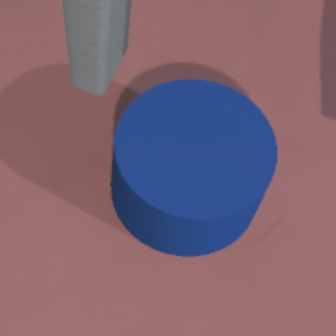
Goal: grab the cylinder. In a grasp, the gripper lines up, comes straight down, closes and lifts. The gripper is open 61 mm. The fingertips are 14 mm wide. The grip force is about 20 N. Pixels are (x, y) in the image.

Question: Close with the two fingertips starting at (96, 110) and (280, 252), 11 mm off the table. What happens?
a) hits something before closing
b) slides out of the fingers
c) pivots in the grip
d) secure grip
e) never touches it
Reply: d
